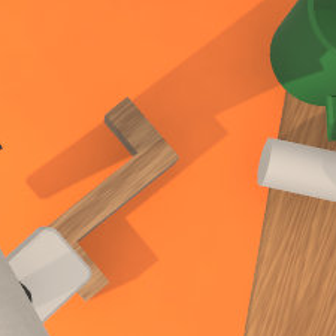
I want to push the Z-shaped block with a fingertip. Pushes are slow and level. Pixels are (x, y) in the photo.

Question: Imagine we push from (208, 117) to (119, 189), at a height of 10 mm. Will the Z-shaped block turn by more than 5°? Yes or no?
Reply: No
